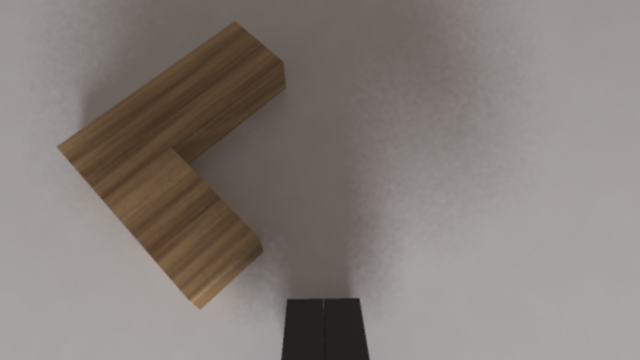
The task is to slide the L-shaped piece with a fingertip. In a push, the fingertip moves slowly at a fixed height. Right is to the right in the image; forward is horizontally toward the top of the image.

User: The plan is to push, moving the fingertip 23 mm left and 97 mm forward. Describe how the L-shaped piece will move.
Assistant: It slides, and turns counterclockwise by about 25° (seen from above).
